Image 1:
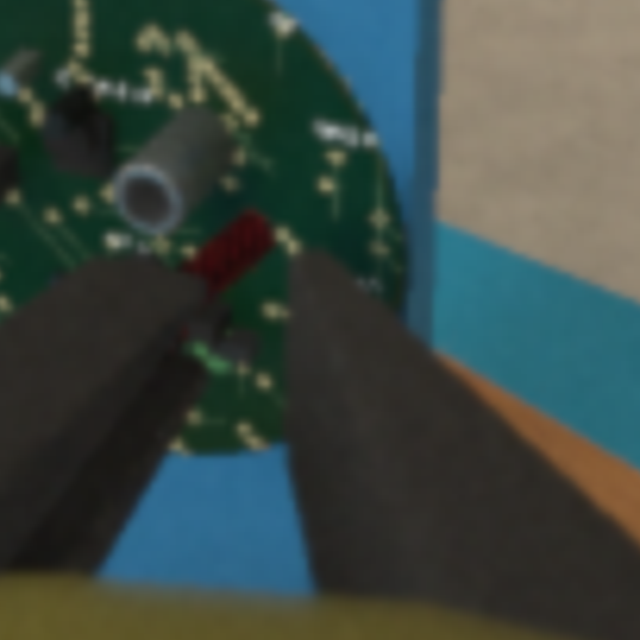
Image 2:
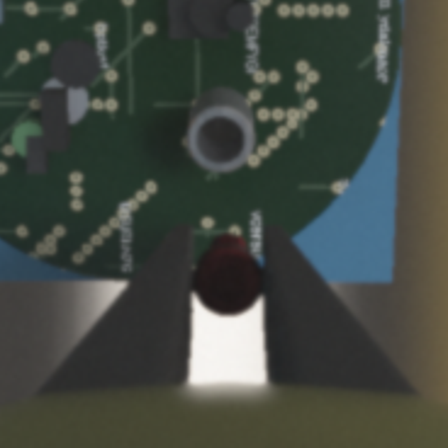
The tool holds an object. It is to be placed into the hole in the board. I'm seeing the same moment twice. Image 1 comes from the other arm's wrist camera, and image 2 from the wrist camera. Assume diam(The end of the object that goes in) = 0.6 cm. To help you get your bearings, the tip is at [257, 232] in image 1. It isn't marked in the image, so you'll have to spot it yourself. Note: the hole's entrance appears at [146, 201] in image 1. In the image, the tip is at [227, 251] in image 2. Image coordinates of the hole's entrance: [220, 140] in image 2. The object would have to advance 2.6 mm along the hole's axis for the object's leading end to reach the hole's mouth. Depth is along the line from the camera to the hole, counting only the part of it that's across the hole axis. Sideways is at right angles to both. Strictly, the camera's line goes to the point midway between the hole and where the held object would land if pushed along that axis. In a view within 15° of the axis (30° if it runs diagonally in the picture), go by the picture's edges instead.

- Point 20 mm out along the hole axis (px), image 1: [71, 281]
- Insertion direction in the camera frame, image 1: [0.47, -0.50, 0.73]
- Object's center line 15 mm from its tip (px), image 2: [228, 268]
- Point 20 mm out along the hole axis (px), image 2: [219, 172]
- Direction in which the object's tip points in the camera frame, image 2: [-0.01, -0.15, 0.99]
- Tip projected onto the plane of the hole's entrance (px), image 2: [227, 246]
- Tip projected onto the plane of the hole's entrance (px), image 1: [265, 222]
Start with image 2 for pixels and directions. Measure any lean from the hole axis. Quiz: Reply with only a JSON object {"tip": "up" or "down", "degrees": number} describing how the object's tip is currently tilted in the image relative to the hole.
{"tip": "down", "degrees": 8}
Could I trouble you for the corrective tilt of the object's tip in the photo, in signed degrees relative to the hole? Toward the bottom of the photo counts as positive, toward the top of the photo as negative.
-8°
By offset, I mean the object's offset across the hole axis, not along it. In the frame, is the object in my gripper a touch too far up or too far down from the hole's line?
down
